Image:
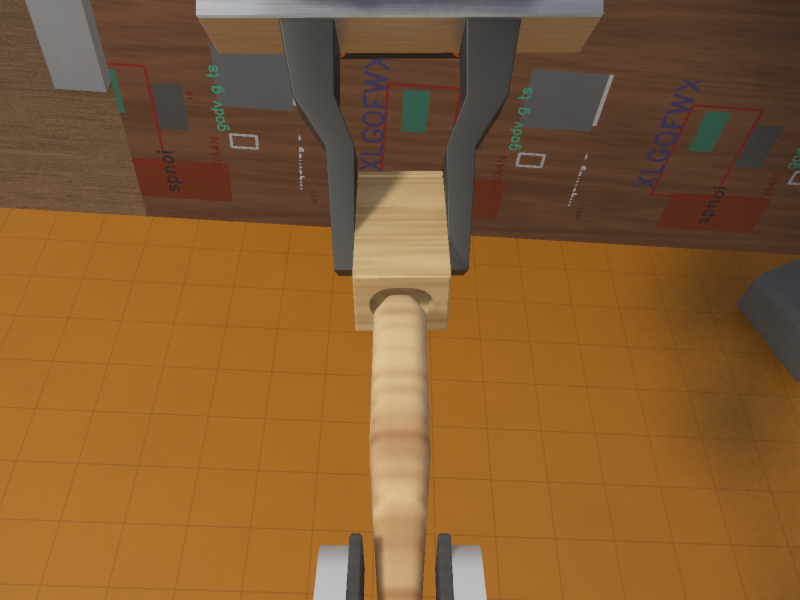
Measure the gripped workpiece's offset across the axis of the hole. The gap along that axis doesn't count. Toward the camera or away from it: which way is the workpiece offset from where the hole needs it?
Toward
